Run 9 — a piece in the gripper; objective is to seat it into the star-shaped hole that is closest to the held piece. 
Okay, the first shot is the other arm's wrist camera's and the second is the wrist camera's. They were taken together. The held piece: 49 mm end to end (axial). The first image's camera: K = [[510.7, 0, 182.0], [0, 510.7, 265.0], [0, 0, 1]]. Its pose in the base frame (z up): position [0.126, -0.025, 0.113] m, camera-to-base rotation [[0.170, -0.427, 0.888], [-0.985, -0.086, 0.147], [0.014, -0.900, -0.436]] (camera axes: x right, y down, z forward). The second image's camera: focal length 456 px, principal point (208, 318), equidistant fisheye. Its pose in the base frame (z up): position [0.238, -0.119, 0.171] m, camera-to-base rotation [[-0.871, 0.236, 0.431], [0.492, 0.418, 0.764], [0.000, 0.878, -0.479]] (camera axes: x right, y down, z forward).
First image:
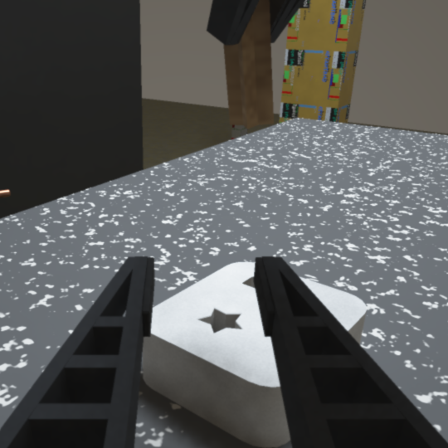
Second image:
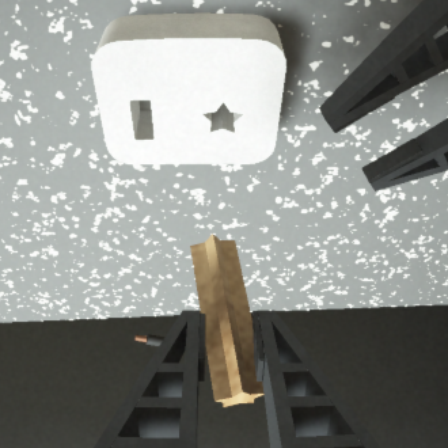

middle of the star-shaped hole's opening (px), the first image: (221, 320)
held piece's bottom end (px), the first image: (253, 122)
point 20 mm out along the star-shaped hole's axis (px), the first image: (224, 272)
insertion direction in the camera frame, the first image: [-0.01, 0.90, 0.44]
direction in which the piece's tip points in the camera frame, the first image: [0.13, 0.86, 0.50]
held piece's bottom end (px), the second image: (212, 247)
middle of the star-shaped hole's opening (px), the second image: (222, 119)
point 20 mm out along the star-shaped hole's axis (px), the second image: (224, 149)
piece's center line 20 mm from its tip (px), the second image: (222, 303)
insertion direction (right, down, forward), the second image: [0.00, -0.88, 0.48]
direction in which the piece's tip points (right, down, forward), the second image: [-0.15, -0.90, 0.42]
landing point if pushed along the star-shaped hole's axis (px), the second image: (211, 111)
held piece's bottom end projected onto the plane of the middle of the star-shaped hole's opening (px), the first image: (239, 319)
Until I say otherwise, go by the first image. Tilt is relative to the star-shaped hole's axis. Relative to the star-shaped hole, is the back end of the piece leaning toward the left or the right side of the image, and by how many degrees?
Toward the left side, 7 degrees
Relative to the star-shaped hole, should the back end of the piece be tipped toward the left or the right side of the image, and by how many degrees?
Toward the right side, 7 degrees
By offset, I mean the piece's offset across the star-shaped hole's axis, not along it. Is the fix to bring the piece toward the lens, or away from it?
Toward the lens, 1.5 mm.
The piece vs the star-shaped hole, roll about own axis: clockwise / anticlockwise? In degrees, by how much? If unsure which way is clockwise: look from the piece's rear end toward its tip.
0 degrees
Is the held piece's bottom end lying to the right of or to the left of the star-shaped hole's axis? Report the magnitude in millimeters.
6.5 mm right
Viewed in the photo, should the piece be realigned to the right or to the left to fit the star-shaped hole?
Left
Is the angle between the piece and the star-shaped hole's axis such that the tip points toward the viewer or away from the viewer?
away
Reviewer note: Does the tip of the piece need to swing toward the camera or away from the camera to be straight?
The tip needs to swing 5° toward the camera.
